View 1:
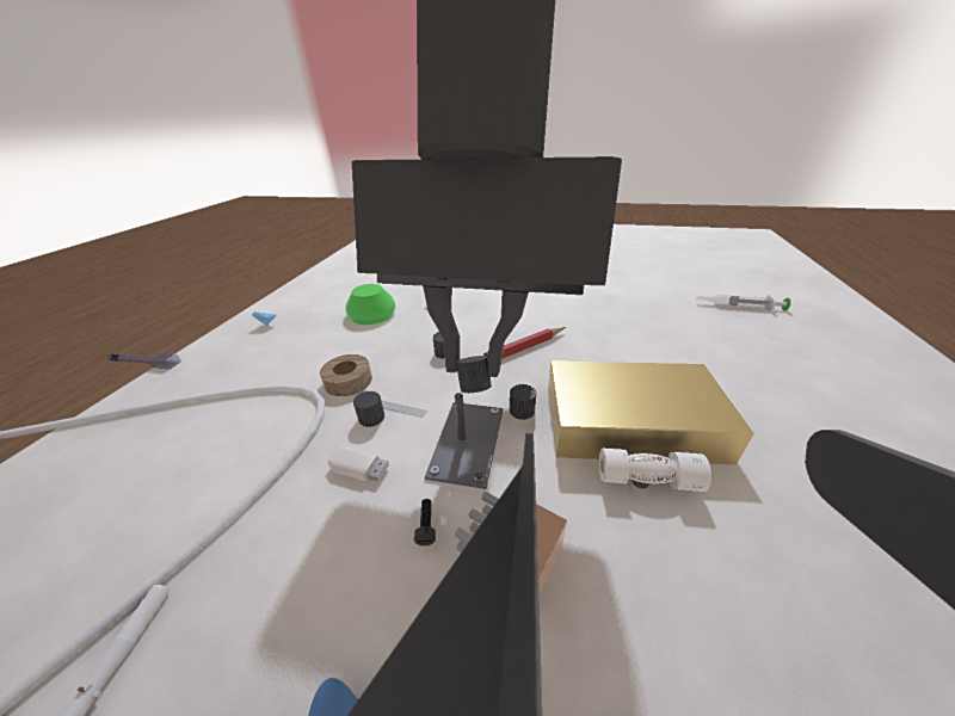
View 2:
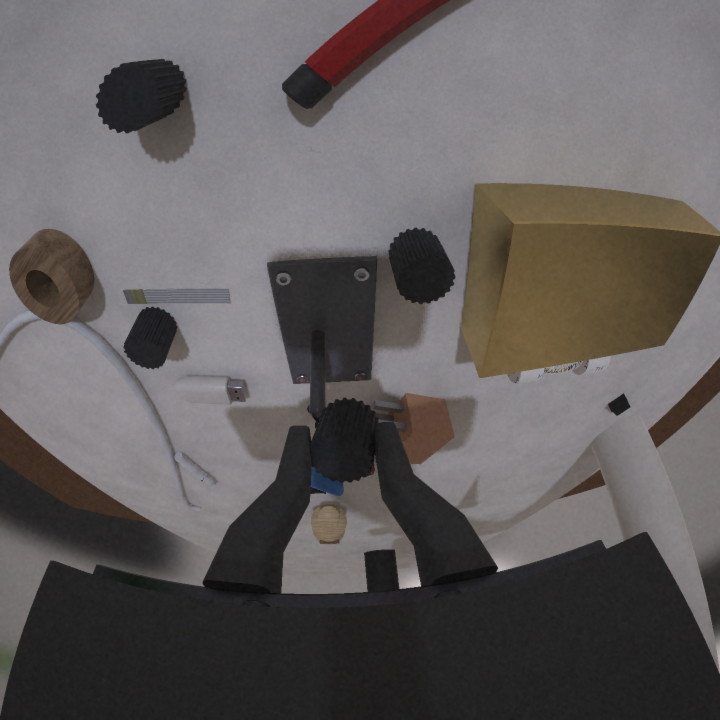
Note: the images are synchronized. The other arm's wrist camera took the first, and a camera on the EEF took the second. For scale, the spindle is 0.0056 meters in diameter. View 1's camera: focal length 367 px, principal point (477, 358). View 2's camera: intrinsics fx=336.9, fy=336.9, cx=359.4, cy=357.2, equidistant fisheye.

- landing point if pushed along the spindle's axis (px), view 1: (476, 394)
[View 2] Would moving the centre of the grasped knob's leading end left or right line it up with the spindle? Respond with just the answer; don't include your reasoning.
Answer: left
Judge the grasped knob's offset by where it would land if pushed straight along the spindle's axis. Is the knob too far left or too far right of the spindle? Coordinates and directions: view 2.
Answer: right
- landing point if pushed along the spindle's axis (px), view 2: (349, 410)
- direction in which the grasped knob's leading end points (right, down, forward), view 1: [0.15, 0.97, 0.18]
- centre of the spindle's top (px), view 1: (458, 394)
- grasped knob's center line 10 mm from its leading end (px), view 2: (344, 441)
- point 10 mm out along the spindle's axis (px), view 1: (457, 382)
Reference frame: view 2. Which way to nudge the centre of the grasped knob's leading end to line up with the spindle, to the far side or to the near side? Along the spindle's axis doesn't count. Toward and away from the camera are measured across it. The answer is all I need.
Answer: far side
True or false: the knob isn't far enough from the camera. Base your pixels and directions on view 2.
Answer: True
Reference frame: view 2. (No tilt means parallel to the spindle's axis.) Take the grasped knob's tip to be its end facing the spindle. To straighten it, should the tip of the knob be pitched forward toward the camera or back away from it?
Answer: The tip should be pitched forward toward the camera.
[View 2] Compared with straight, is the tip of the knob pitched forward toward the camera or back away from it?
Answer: The tip is pitched back away from the camera.
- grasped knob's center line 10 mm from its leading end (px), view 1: (473, 372)
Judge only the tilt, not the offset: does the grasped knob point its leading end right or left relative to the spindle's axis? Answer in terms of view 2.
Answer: right
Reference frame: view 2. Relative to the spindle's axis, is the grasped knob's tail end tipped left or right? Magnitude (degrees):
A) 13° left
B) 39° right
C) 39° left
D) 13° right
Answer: A
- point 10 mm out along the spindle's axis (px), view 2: (317, 440)
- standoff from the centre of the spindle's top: 0.5 cm
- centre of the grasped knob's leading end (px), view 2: (350, 421)
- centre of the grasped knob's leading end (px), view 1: (476, 388)
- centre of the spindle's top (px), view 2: (317, 414)
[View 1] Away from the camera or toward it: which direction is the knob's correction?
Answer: Away from the camera.
